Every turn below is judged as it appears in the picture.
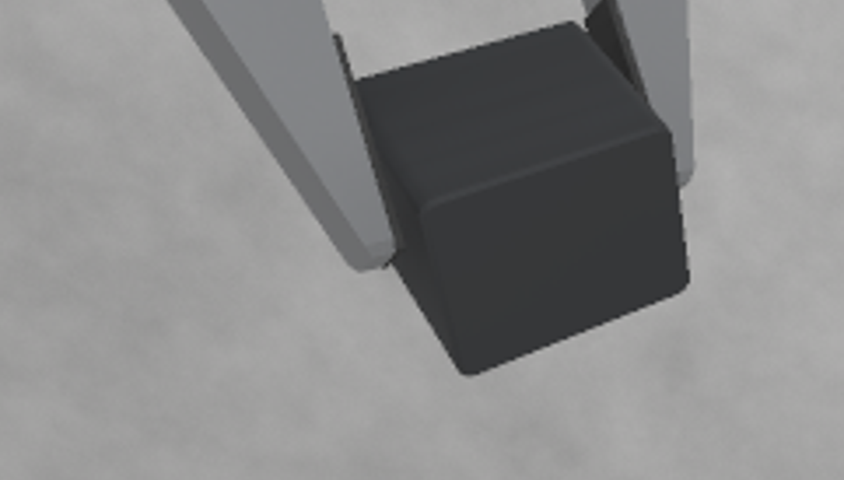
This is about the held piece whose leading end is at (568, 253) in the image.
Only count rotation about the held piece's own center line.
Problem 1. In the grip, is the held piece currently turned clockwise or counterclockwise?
counterclockwise
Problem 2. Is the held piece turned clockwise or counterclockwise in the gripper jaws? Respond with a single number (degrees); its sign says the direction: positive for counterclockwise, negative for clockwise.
8
